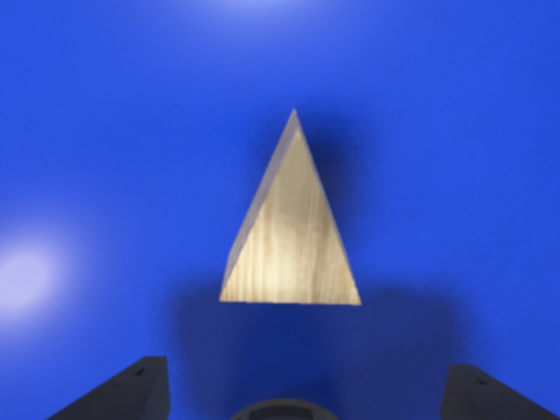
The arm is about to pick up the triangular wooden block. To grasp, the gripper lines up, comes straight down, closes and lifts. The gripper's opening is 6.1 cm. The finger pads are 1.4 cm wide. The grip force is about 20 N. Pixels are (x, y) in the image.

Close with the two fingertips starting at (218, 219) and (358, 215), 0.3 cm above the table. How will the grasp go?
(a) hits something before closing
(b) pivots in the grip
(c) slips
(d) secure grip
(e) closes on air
d
